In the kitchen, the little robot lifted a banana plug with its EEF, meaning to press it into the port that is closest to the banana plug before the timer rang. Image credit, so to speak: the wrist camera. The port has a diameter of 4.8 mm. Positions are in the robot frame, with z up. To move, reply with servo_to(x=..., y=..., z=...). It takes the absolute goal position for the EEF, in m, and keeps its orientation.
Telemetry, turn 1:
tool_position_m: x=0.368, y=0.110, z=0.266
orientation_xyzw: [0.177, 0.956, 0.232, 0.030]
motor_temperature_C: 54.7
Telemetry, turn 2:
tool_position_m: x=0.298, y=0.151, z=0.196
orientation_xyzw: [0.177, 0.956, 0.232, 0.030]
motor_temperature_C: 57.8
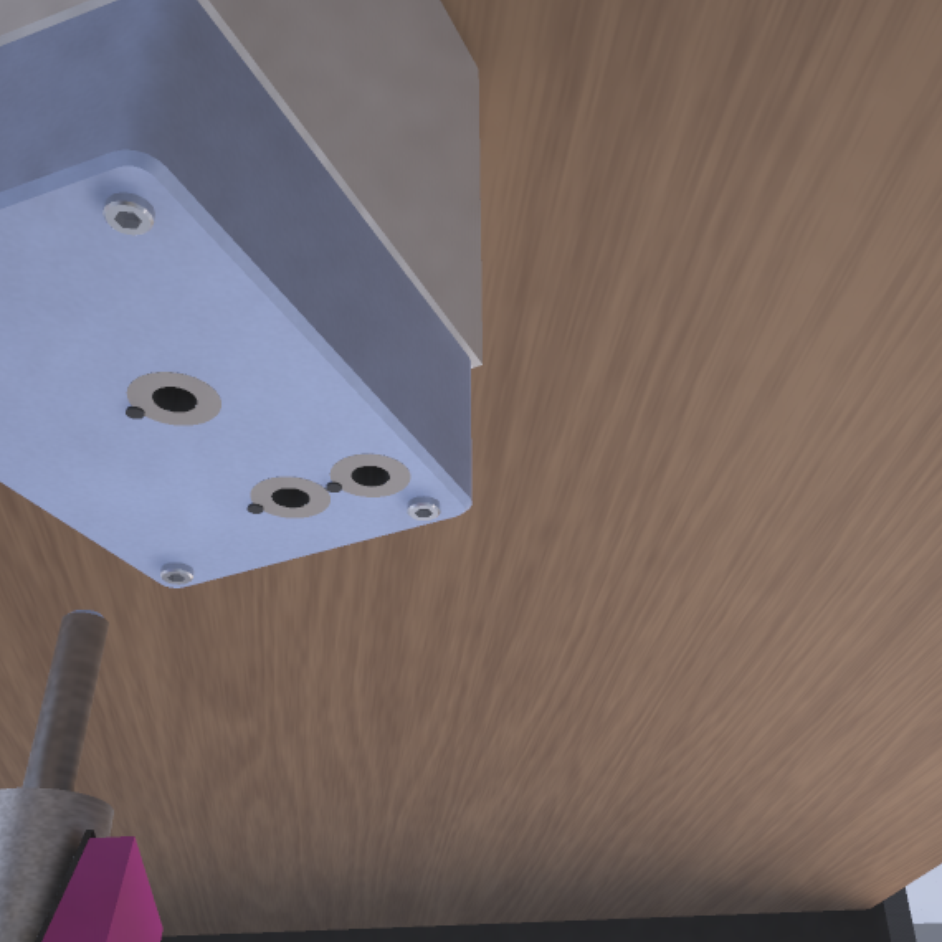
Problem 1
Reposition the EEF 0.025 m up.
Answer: servo_to(x=0.298, y=0.151, z=0.221)

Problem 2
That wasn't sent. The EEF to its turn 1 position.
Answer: servo_to(x=0.368, y=0.110, z=0.266)

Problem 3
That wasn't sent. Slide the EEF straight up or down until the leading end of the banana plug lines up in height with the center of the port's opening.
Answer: servo_to(x=0.298, y=0.151, z=0.165)
